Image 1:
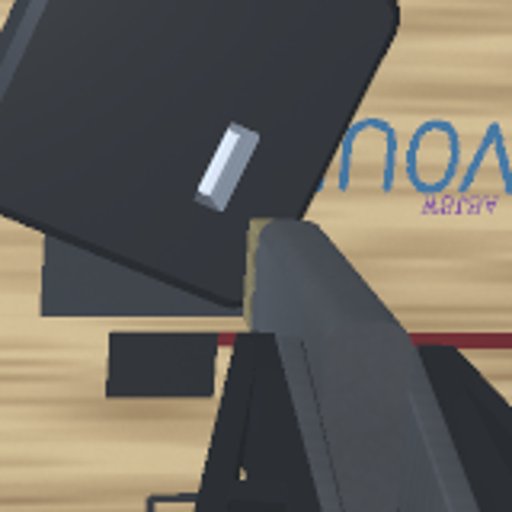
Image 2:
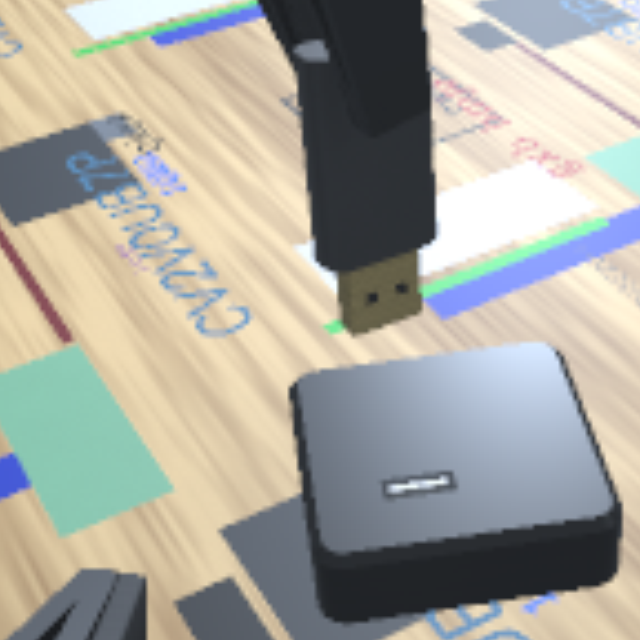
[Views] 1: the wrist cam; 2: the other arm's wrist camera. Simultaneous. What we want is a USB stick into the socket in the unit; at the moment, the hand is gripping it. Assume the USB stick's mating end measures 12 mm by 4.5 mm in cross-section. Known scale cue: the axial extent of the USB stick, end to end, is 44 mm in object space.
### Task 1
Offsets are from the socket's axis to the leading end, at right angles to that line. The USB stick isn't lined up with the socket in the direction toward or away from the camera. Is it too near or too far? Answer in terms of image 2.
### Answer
Too far
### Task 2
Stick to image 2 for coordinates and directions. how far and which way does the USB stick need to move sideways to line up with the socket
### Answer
4.3 mm right
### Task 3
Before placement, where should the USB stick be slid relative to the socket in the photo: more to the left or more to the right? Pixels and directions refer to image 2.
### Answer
It should be slid more to the right.
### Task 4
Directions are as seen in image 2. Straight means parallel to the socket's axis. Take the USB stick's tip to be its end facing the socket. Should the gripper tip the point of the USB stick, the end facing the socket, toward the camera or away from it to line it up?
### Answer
Away from it
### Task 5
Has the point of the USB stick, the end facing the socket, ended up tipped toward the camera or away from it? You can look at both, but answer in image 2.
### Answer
Toward the camera
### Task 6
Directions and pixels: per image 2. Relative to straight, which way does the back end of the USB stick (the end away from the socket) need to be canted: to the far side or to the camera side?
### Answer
Camera side
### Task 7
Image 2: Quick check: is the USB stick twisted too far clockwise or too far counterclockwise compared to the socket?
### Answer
counterclockwise
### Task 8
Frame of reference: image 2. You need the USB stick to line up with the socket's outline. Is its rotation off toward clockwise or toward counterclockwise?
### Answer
It's off toward counterclockwise.
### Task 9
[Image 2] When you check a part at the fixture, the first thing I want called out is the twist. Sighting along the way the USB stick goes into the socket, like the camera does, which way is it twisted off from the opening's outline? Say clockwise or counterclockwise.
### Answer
counterclockwise
